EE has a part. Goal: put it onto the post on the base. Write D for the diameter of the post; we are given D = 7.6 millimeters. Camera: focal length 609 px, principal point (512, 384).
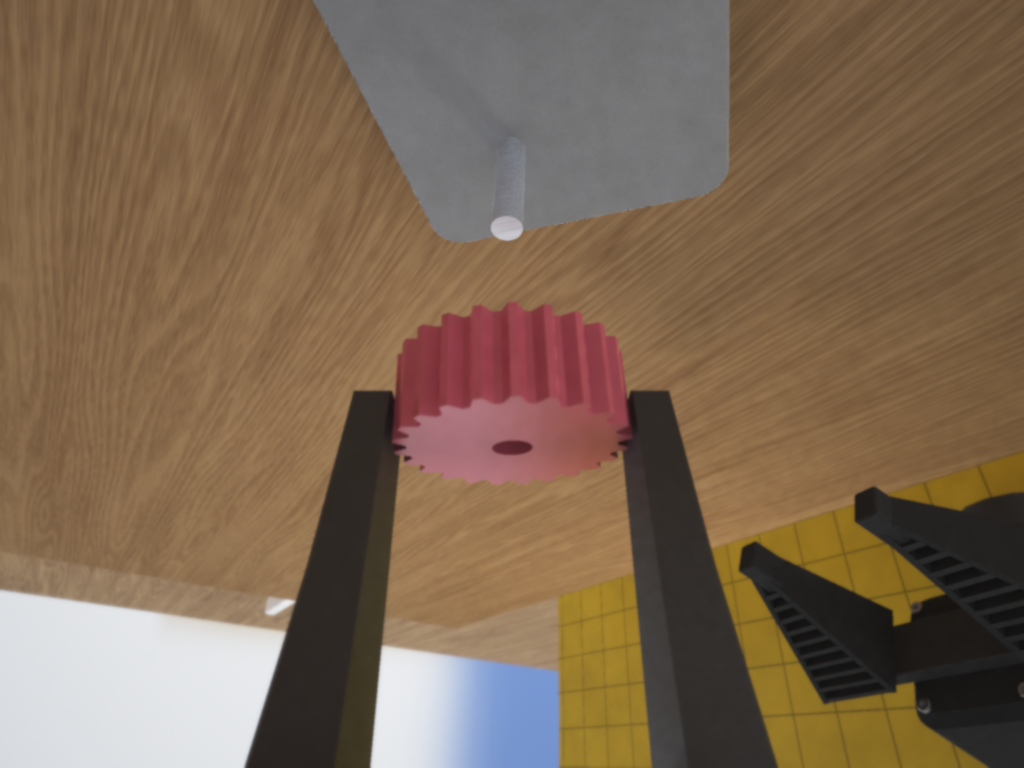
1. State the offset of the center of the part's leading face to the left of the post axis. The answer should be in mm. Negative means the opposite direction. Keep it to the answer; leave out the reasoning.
-2

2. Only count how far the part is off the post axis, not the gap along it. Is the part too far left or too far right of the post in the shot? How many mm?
Right, 2 mm

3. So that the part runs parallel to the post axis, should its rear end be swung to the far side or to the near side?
near side

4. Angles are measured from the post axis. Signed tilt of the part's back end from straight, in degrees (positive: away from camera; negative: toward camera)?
+6°

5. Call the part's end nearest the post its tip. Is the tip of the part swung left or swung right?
It's swung left.

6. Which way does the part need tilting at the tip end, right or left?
Right

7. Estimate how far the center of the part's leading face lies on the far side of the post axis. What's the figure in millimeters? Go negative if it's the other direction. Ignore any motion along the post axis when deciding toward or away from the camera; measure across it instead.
5

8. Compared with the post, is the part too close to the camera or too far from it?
Too far
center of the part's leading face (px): (509, 365)
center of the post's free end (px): (506, 228)
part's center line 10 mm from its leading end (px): (511, 409)
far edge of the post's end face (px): (506, 240)
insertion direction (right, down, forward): [0.03, -0.84, 0.55]

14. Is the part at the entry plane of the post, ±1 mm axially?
no
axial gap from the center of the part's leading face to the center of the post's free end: 36 mm
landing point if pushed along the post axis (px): (515, 243)
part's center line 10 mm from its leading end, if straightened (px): (507, 406)
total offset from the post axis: 5 mm
